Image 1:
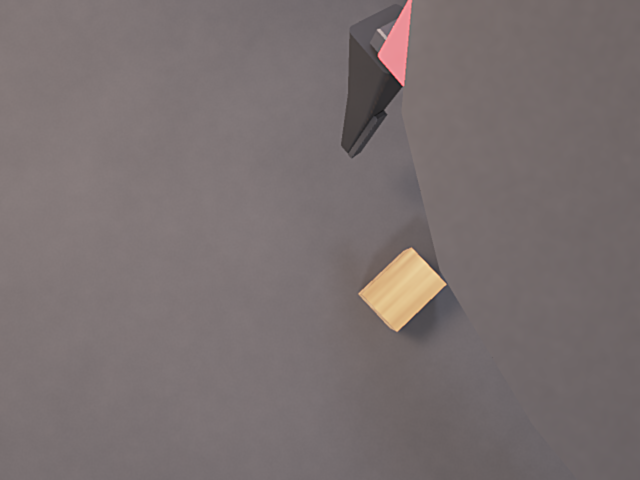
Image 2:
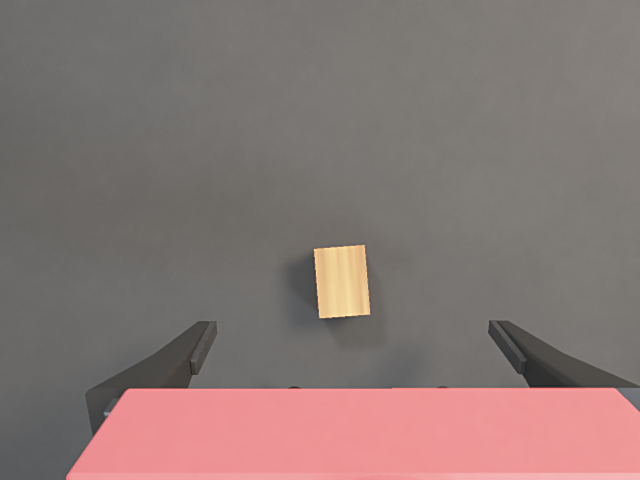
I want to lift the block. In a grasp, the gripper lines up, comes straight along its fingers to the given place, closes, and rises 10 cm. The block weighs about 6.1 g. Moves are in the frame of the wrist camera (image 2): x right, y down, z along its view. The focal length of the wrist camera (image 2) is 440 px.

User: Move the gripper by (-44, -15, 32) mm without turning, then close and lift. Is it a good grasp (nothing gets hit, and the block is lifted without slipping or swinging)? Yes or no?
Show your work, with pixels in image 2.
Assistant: Open fingertips: (133, 278) and (358, 278)
Their height above the table: 4 mm
Way in: a finger hits the block at (365, 297).
Answer: No

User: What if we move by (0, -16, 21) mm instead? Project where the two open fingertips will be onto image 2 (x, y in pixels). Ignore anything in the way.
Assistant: (228, 278) and (468, 277)

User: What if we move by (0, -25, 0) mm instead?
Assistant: (215, 257) and (486, 256)
